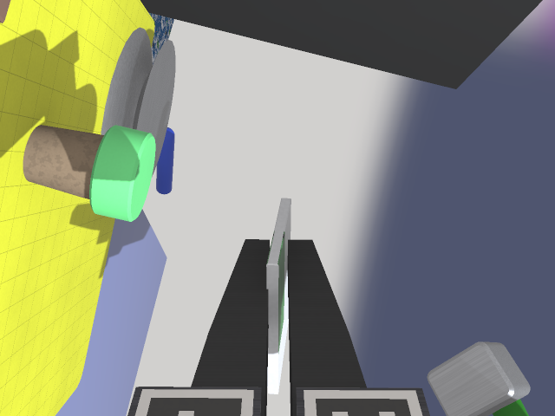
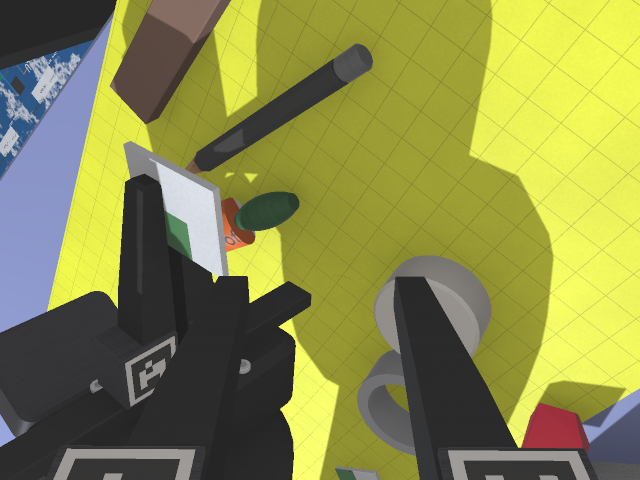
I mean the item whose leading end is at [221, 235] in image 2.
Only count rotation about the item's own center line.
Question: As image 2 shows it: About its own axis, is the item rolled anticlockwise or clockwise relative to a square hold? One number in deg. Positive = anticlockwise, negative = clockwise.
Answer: 6

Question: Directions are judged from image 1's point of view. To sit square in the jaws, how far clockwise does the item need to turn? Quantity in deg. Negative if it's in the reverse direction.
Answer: -6

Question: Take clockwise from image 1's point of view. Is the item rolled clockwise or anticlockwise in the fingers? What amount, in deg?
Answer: Clockwise, 6°

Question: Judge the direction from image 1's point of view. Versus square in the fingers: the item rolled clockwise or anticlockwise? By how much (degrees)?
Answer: Clockwise, 6°
